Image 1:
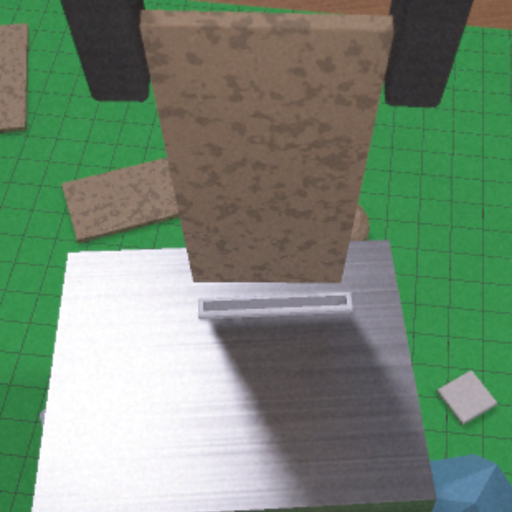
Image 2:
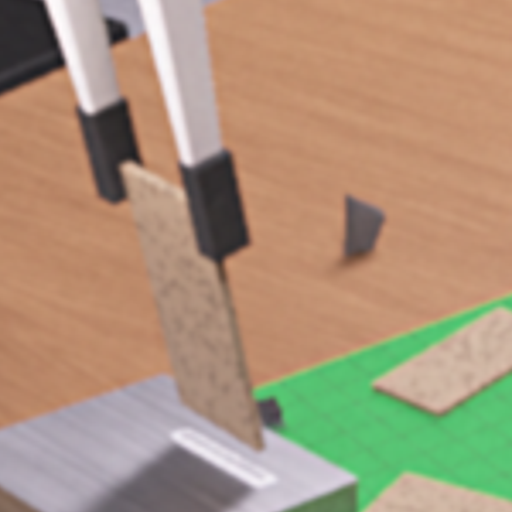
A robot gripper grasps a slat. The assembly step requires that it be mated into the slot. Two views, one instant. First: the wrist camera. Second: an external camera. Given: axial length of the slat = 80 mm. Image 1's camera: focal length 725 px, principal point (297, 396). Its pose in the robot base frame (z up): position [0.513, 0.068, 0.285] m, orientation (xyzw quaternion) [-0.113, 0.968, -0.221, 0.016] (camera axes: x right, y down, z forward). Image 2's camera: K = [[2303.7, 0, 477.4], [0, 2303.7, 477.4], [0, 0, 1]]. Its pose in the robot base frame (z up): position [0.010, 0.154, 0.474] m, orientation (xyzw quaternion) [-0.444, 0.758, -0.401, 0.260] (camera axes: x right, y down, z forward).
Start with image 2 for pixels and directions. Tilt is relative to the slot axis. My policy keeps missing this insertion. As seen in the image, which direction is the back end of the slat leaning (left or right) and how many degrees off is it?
Left, 11 degrees
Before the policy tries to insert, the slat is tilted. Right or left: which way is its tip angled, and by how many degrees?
Right, 11 degrees
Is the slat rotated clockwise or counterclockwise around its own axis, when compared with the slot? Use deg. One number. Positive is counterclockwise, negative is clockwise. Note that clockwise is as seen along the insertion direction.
-3
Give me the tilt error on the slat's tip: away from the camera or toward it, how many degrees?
Away from the camera, 10°
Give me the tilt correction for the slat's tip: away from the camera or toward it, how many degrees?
Toward the camera, 10°
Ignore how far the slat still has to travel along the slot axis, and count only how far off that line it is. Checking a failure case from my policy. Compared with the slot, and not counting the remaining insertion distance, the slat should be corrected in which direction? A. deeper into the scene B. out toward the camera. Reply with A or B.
B
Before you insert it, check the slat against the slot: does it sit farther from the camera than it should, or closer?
Farther
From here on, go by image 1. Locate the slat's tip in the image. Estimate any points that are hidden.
(267, 277)
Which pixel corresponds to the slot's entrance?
(275, 303)
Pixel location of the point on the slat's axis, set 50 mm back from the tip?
(267, 150)
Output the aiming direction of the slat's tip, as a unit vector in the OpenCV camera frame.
[-0.04, 0.31, 0.95]
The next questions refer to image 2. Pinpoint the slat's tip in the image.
(223, 426)
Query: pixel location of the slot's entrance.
(223, 455)
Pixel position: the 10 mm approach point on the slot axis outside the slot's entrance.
(223, 424)
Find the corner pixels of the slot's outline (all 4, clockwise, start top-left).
(177, 434), (186, 431), (269, 477), (261, 481)
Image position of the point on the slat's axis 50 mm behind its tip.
(188, 280)
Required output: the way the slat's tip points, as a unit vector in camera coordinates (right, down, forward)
[0.12, 0.77, 0.62]
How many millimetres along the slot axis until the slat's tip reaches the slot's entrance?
8.2 mm
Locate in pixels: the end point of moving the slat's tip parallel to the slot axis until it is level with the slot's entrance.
(223, 452)
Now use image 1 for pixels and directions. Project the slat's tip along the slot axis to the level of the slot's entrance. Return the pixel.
(268, 299)
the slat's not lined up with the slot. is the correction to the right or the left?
to the right
